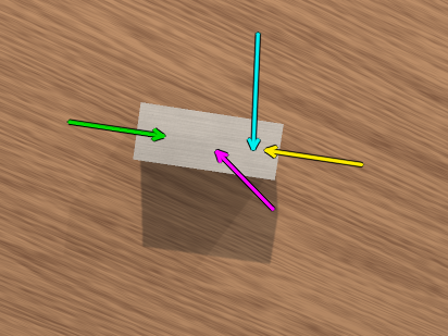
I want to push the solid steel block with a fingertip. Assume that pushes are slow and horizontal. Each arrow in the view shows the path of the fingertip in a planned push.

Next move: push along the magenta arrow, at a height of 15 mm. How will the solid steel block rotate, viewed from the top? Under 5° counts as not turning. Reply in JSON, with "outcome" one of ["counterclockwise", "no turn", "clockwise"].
{"outcome": "counterclockwise"}
